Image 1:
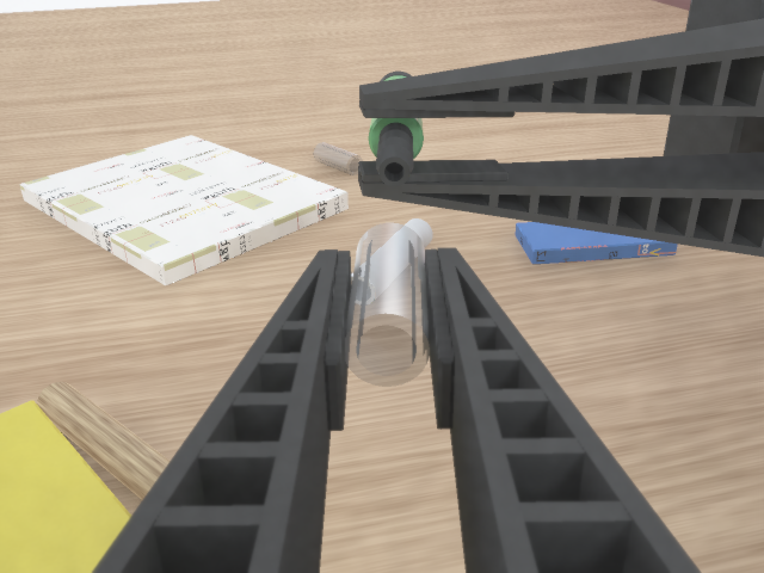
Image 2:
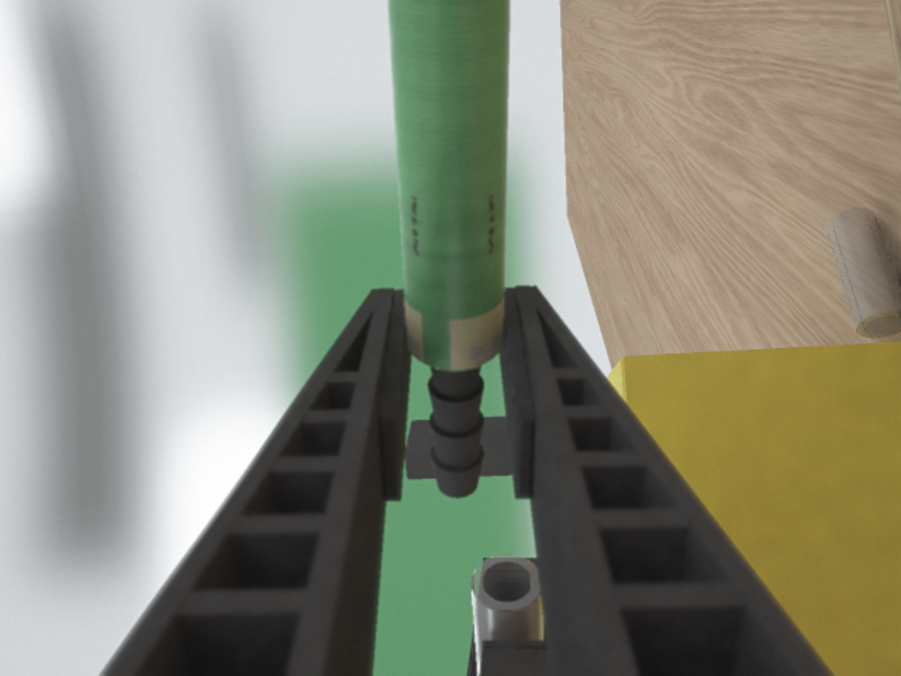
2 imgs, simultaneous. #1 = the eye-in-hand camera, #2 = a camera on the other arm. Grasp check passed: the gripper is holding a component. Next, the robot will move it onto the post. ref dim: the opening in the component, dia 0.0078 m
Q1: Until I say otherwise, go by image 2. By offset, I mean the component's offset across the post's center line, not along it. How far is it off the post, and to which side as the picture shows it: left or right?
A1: 7 mm to the right
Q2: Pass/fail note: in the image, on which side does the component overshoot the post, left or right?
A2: Right
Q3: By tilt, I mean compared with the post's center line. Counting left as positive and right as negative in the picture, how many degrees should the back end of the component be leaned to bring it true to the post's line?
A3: 3°
